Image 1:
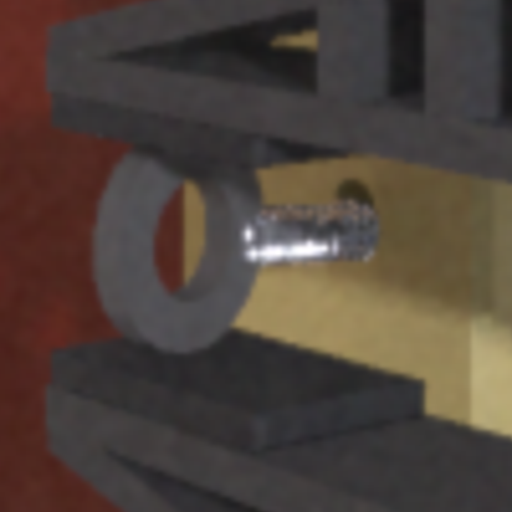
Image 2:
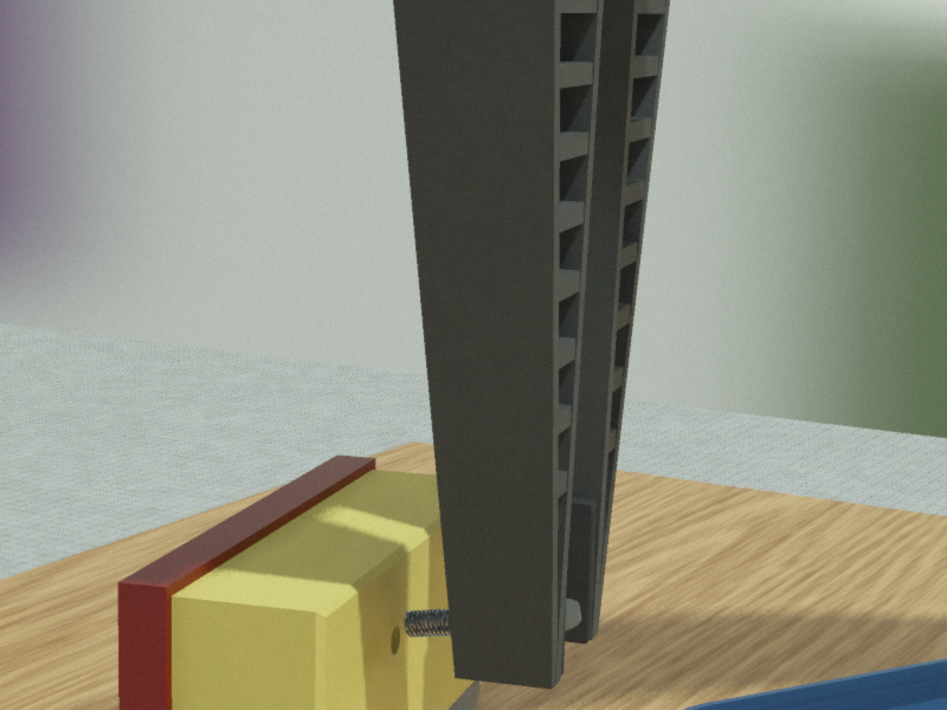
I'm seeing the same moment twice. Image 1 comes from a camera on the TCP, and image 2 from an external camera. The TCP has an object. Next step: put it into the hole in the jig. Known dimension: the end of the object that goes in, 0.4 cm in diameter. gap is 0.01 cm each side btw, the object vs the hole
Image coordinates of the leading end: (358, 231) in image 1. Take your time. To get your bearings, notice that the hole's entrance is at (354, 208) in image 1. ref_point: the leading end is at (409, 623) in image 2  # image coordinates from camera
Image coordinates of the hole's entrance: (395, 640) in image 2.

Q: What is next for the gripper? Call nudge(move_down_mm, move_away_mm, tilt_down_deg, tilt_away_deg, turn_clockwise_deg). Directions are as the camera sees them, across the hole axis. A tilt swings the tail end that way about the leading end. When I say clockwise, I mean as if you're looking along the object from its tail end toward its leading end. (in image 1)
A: nudge(-1.6, 2.0, 4, 11, 0)
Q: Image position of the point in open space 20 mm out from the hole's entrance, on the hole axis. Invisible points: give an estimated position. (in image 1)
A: (128, 242)
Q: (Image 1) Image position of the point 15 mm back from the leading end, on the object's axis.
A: (218, 236)
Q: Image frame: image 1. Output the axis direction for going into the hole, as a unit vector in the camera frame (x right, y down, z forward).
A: [0.80, 0.00, 0.61]
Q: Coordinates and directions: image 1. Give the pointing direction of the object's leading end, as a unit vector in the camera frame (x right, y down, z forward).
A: [0.67, 0.12, 0.73]
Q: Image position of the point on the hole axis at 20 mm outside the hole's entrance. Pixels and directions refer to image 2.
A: (530, 655)
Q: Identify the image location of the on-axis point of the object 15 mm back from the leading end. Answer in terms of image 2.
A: (504, 620)
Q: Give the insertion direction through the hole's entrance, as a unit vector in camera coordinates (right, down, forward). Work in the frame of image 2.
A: [-0.96, -0.07, 0.28]
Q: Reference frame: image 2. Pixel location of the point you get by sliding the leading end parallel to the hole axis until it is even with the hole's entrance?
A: (398, 622)
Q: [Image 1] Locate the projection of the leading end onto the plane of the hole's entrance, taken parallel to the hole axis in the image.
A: (376, 229)
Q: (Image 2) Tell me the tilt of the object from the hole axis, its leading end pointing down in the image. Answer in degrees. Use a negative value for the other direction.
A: 7
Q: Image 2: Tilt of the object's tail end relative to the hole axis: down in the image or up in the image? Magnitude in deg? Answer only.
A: 7° up
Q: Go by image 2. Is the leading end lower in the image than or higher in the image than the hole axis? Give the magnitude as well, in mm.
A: 2.5 mm higher
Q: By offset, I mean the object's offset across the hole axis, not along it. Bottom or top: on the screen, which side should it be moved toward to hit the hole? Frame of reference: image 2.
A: bottom
